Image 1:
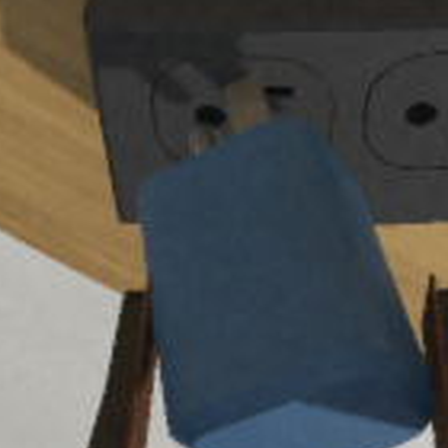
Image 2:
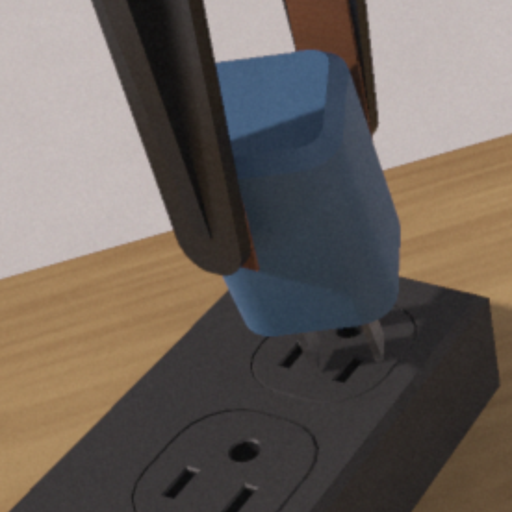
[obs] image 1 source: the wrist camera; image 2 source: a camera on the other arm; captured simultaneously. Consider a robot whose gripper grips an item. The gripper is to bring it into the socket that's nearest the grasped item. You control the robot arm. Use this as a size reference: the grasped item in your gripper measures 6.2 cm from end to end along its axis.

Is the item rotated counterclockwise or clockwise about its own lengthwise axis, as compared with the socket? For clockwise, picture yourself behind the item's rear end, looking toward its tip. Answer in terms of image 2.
counterclockwise
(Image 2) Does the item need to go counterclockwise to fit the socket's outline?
No
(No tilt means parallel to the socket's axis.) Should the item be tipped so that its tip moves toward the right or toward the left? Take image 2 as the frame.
Its tip should move toward the left.
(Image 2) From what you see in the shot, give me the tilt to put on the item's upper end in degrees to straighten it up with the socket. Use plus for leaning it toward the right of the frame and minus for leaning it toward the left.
7°
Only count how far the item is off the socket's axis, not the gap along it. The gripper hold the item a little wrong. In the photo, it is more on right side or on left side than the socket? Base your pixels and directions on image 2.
Right side
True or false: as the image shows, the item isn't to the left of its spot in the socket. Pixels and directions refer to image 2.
True
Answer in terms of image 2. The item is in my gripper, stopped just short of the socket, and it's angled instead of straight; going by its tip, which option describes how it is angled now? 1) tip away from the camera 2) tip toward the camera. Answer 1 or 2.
1
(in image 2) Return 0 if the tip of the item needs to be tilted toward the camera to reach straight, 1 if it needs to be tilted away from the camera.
0
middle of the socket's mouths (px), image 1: (242, 118)
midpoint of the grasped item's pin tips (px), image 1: (232, 117)
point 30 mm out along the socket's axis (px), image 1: (234, 252)
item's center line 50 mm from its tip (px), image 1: (293, 361)
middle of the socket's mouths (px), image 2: (334, 346)
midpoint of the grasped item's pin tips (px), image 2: (350, 333)
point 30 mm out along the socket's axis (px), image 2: (308, 225)
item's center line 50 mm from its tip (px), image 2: (277, 156)
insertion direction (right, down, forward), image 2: [0.04, 0.79, 0.61]
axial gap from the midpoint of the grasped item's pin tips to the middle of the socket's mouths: 3 mm
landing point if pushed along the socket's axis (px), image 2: (352, 345)
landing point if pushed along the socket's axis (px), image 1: (233, 104)
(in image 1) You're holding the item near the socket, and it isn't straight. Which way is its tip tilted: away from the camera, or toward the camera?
away
